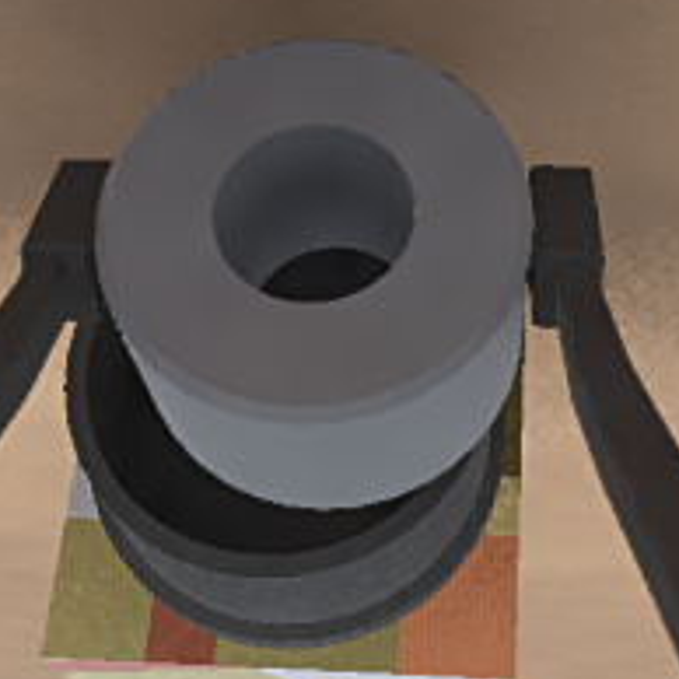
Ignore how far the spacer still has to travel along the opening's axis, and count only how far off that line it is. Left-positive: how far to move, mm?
6 mm
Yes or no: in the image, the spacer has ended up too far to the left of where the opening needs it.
No
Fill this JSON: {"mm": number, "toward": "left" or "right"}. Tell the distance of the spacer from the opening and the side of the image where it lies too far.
{"mm": 6, "toward": "right"}
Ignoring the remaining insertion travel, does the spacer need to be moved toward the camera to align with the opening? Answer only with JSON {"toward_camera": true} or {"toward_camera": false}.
{"toward_camera": false}
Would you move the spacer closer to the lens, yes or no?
No
